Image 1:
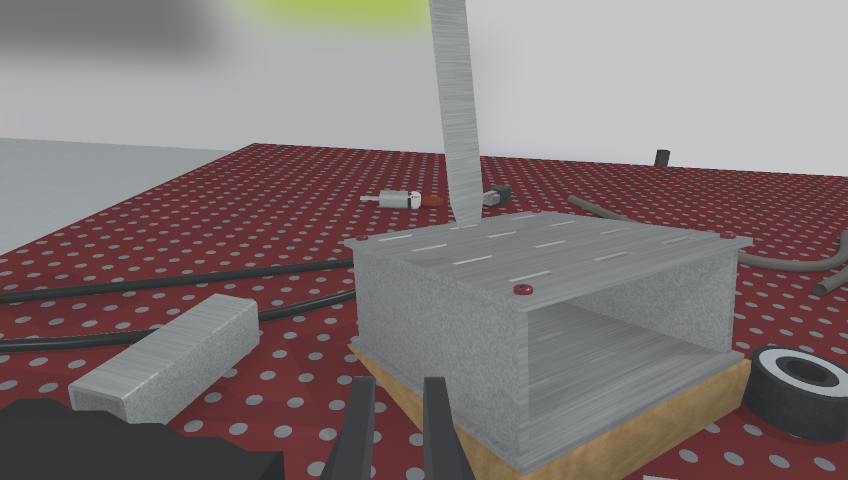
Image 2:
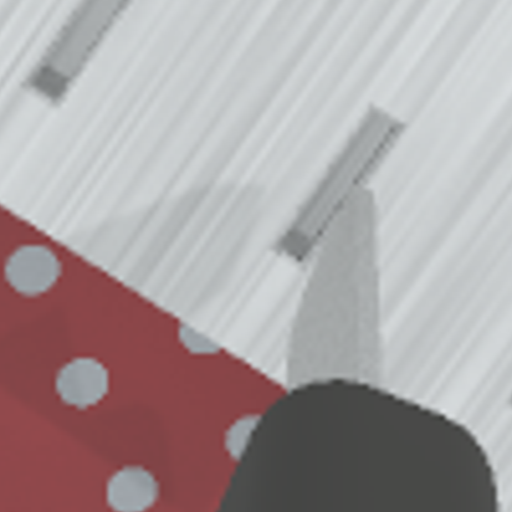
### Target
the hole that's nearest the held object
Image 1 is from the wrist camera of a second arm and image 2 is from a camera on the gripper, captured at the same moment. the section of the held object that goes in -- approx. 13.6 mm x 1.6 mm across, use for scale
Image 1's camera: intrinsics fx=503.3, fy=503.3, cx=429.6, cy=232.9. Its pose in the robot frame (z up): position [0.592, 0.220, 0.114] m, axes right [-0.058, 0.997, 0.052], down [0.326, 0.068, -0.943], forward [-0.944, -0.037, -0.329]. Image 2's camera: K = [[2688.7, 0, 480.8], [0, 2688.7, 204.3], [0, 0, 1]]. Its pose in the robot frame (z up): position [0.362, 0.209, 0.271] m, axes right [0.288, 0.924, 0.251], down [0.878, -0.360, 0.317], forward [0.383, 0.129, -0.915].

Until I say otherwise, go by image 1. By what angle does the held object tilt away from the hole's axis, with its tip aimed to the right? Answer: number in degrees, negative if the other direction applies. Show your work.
Tip at [469, 224]
50 mm back along its center line: [452, 54]
If it were straight, that would be at [464, 53]
The difference has a component of 11.6 px to the left
At about 3.48 px/mm, that's 11.6 / 3.48 = 3.3 mm
Its tail end leans asin(3.3 / 50) = 4° that way, so its tip points to the right
Answer: 4
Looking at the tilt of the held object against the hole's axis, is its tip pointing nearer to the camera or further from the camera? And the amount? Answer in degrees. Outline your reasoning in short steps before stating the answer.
Tip at [469, 224]
50 mm back along its center line: [452, 54]
If it were straight, that would be at [464, 53]
The difference has a component of 0.3 px nearer to the camera
At about 0.57 px/mm, that's 0.3 / 0.57 = 0.5 mm
Its tail end leans asin(0.5 / 50) = 1° that way, so its tip points further from the camera
Answer: Further, 1 degree
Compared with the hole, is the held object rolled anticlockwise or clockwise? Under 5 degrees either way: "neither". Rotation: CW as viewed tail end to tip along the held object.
Anticlockwise
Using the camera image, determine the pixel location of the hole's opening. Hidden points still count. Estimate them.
[475, 260]
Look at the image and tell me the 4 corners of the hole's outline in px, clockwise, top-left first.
[454, 263], [491, 255], [496, 257], [459, 264]
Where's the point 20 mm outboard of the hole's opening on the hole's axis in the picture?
[474, 196]
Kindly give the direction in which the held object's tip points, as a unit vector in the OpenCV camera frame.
[0.11, 0.98, 0.19]
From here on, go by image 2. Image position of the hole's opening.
[337, 187]
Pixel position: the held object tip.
[332, 237]
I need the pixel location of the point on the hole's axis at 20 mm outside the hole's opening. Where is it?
[352, 242]
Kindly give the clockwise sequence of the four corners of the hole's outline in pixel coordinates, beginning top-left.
[373, 110], [398, 127], [302, 263], [277, 247]
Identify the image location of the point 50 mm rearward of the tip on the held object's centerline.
[328, 444]
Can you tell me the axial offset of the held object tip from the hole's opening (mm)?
11.5 mm
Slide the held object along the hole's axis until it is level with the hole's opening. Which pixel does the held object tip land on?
[324, 206]
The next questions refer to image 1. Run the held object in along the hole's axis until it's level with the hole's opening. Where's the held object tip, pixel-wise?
[470, 261]
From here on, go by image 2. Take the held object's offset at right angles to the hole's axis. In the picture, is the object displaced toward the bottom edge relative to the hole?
Yes
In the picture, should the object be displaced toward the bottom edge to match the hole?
No
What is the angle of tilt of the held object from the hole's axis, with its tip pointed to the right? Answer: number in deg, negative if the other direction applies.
3
